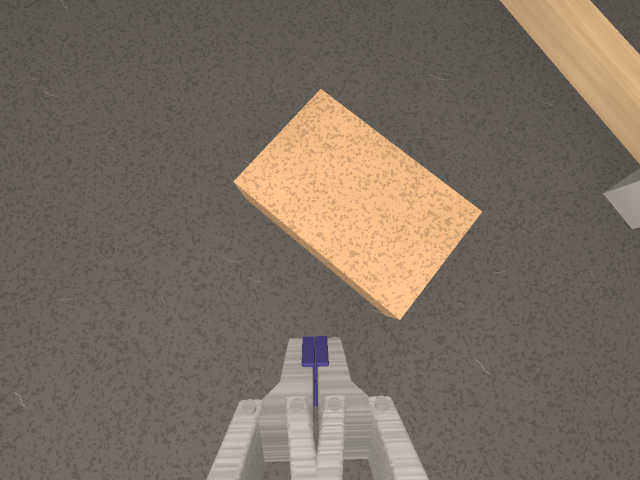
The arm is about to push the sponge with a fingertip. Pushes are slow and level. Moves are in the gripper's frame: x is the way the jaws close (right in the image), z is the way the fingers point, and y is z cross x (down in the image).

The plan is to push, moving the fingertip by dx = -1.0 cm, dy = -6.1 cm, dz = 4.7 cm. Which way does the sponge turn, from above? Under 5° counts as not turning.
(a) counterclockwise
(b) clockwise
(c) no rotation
b

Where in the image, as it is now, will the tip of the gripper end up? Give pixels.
(291, 185)

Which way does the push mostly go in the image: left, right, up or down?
up

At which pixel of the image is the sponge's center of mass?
(353, 205)

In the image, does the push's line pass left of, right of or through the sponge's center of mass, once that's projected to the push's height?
Left of it

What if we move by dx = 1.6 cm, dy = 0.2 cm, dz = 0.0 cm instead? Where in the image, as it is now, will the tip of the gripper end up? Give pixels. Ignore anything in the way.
(353, 359)

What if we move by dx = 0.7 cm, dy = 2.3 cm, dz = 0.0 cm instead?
(331, 392)
